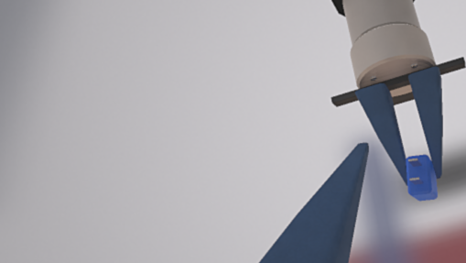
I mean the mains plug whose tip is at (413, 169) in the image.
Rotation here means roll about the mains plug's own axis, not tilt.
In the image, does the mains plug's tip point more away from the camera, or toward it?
toward
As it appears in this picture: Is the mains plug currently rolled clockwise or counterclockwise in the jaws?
clockwise
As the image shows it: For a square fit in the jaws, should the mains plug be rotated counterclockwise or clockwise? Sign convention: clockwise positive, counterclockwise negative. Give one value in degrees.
-10
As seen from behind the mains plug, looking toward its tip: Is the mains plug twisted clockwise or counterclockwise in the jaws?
counterclockwise
